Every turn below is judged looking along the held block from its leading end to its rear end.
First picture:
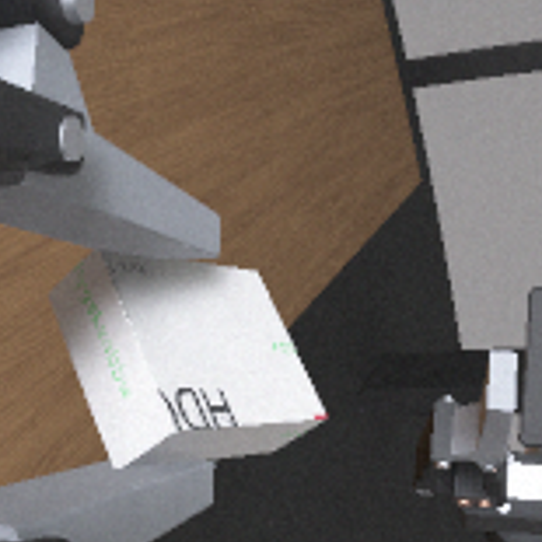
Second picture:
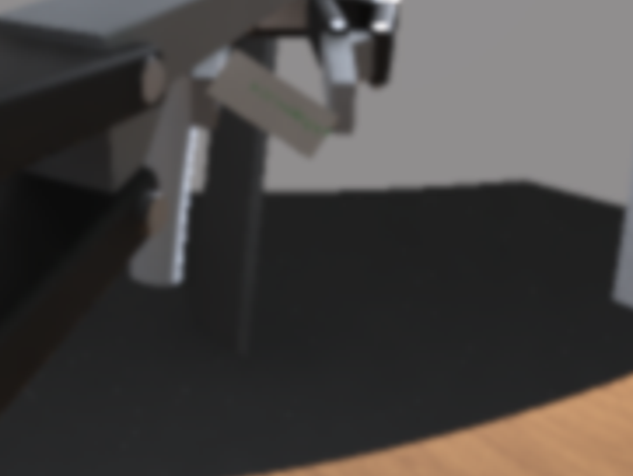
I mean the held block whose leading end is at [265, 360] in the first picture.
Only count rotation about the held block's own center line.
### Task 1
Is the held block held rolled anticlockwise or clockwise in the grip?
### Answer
clockwise

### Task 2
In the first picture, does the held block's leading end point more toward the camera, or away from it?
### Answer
away

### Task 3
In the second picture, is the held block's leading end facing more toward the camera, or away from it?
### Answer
toward

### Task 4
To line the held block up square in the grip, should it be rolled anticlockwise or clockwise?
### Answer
anticlockwise
